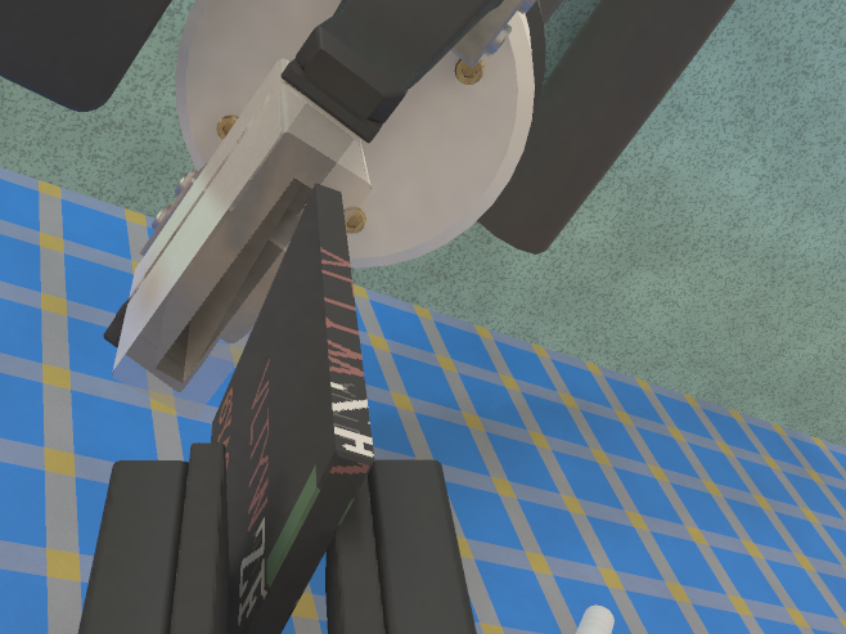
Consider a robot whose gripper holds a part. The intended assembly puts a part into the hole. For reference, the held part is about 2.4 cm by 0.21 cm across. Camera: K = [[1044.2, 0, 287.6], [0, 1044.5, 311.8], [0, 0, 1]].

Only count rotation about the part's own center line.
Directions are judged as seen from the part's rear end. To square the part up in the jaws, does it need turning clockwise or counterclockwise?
counterclockwise
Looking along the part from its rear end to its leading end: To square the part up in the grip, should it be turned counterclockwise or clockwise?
counterclockwise
